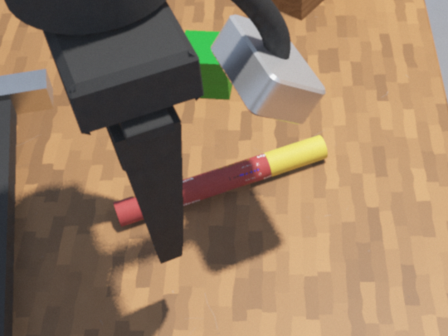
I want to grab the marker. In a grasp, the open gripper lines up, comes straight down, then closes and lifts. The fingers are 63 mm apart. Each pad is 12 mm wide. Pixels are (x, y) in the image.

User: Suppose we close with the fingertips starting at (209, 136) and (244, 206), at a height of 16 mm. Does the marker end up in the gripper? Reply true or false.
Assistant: false
